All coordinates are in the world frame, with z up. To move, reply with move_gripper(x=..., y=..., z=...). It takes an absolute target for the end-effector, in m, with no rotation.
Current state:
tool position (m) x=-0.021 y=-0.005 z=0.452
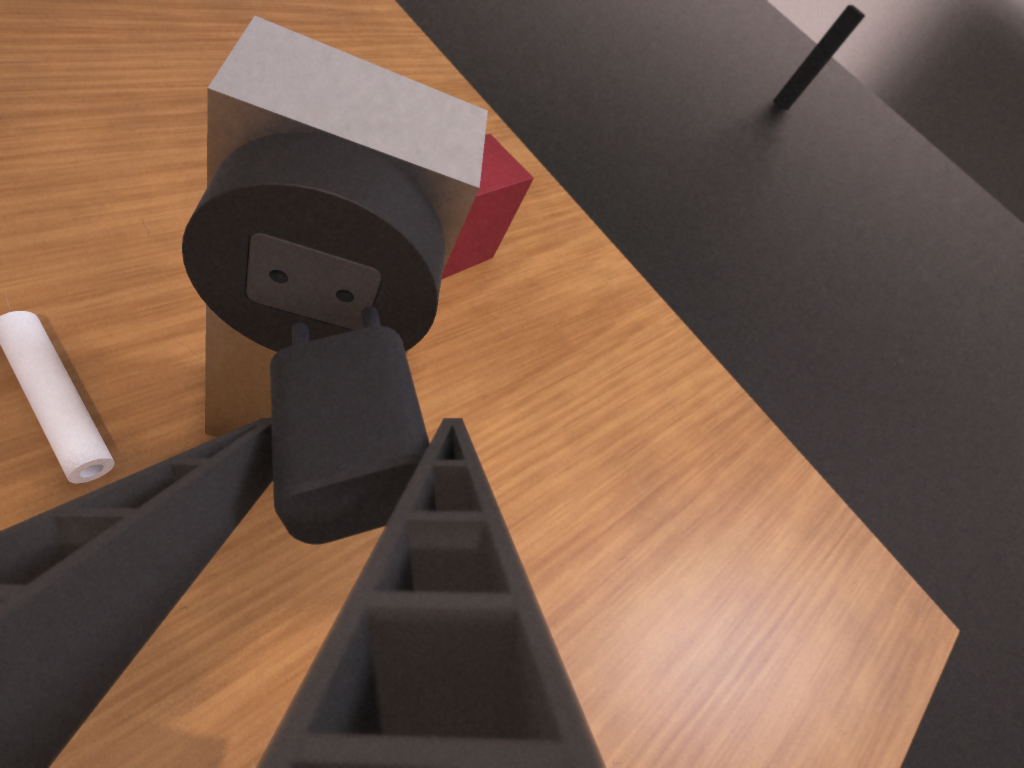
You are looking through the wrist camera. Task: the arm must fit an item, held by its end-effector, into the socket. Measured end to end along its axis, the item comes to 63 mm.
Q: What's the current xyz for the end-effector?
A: x=-0.021 y=-0.005 z=0.452
